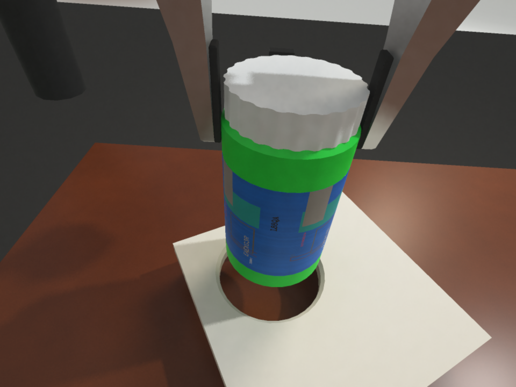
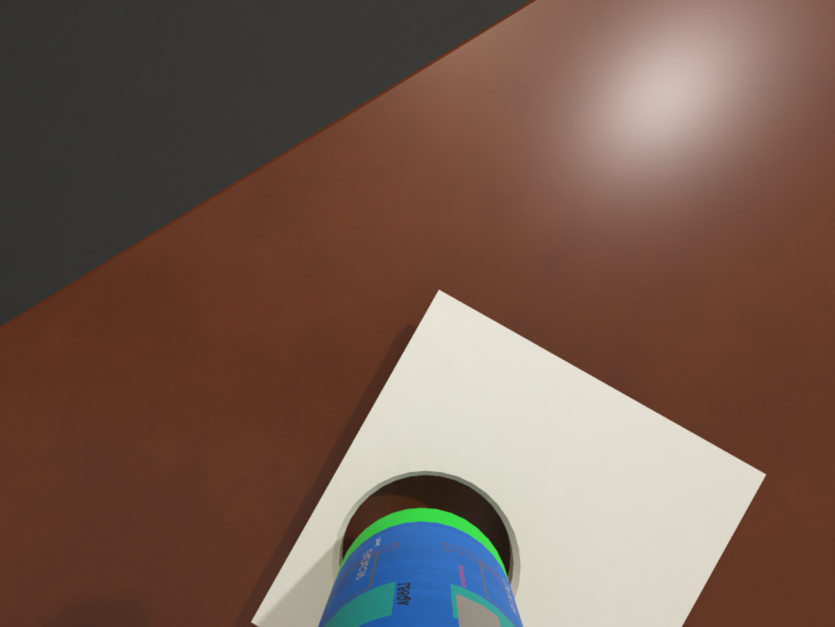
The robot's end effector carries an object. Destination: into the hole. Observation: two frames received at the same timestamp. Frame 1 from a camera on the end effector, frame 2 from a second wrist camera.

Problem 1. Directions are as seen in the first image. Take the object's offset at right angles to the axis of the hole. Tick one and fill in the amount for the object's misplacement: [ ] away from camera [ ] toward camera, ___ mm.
Away from camera, 2 mm
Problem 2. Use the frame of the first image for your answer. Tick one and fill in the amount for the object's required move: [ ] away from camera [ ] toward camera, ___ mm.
Toward camera, 2 mm
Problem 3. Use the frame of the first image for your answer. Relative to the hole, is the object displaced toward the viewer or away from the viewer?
Away from the viewer
